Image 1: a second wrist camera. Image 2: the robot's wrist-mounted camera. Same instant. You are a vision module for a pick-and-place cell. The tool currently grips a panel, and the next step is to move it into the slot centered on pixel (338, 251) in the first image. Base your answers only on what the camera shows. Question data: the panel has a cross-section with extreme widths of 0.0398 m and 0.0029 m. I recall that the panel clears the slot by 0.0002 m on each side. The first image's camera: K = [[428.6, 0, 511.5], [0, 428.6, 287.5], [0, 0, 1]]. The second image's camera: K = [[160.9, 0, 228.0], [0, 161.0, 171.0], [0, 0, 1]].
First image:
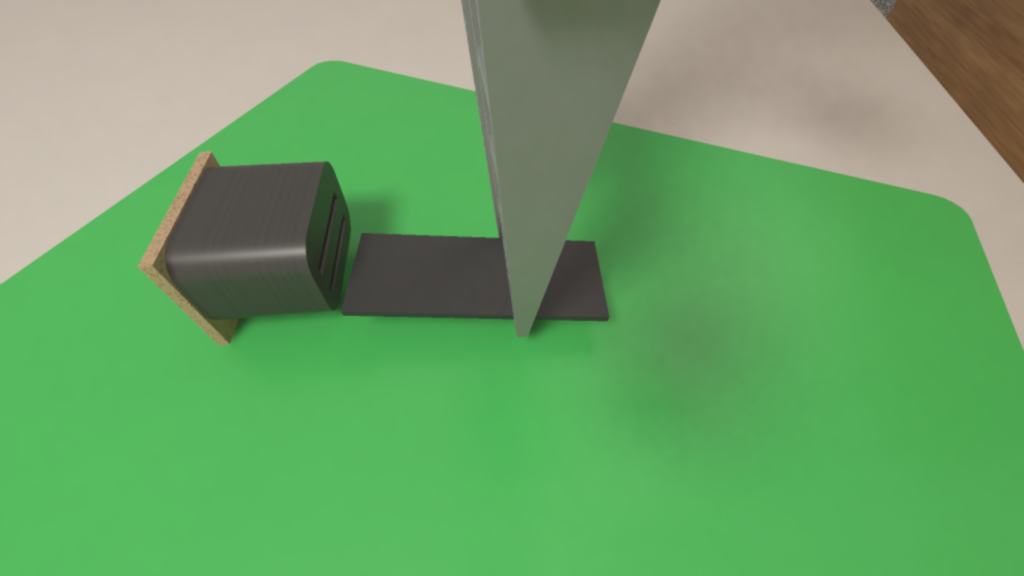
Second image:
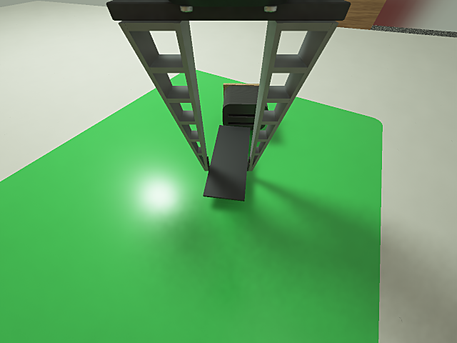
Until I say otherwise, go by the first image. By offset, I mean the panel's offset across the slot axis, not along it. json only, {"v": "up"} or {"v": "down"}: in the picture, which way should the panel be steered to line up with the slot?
{"v": "up"}

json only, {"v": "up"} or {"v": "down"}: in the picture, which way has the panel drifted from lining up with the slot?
{"v": "down"}

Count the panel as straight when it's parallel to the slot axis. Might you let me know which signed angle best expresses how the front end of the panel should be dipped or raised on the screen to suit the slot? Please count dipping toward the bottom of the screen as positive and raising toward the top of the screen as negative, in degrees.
+6°

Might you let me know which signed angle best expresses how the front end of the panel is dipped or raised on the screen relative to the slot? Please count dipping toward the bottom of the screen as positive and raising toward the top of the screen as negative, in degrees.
-6°

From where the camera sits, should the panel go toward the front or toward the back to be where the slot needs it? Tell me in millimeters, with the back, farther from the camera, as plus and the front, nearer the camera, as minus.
+7.5 mm
